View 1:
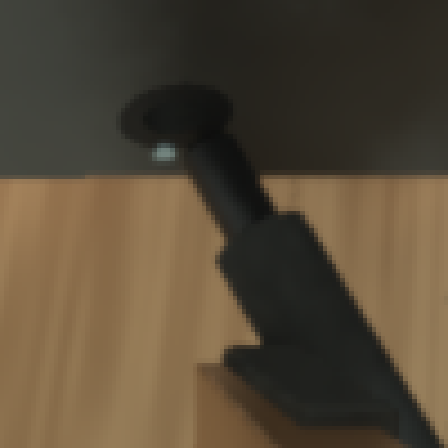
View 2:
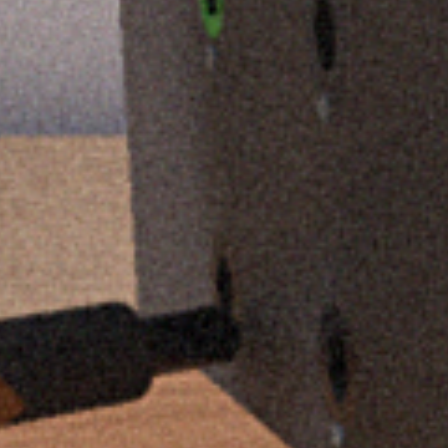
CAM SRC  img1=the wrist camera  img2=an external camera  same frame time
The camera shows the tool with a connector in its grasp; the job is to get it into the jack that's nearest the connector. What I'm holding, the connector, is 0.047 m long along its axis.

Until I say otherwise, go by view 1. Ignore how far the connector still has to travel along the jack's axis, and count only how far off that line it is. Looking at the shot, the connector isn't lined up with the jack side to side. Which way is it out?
Right

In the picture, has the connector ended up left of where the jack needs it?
No

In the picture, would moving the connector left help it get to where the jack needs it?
Yes

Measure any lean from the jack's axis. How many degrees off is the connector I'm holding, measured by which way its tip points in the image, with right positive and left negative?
-21°

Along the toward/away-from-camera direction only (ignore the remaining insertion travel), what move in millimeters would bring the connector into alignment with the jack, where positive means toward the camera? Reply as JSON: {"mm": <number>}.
{"mm": 4.2}

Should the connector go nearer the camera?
Yes

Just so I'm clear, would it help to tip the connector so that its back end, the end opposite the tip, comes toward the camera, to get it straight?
Yes
